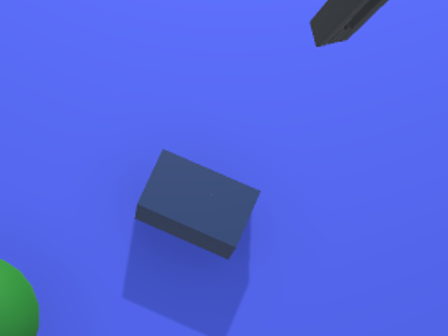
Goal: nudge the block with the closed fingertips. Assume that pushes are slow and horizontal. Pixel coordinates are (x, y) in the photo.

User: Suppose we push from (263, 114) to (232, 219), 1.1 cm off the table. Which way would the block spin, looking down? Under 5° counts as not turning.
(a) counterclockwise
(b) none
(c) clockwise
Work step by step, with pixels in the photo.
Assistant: In the photo, it goes mostly down.
The center of mass is at (196, 205).
The push's line passes right of the center of mass.
Pushing down, right of the center of mass, turns it clockwise.
Answer: c
